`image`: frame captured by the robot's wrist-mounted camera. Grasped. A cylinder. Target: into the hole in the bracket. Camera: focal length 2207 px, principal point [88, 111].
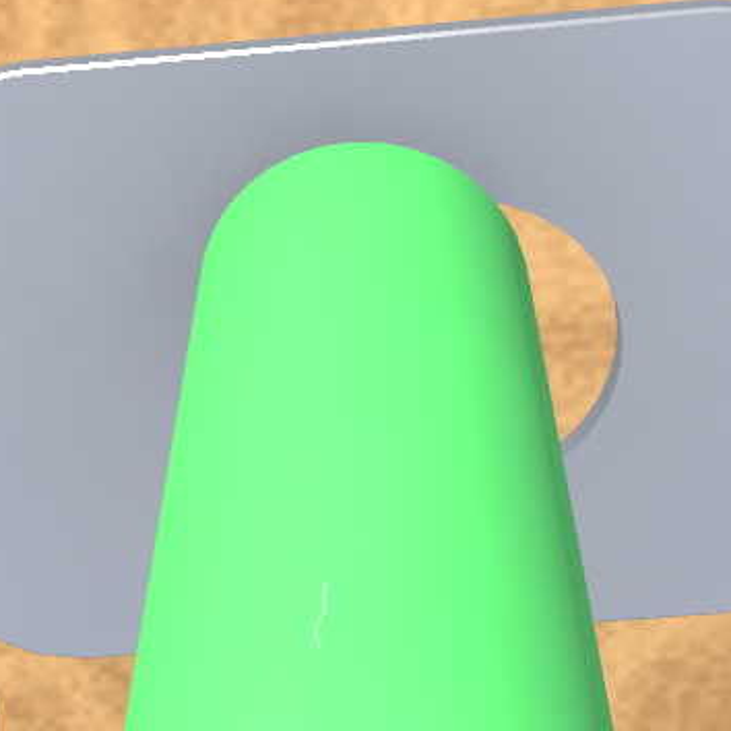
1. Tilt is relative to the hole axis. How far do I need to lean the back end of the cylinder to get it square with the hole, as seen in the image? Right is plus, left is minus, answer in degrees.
4°
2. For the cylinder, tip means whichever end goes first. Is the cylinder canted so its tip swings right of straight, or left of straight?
Right
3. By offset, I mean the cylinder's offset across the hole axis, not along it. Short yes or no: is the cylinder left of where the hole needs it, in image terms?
Yes
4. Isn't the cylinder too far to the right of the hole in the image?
No
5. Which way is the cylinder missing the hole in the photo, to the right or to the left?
It's missing it to the left.
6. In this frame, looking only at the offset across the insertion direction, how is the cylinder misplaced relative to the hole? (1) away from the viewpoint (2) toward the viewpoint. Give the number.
2
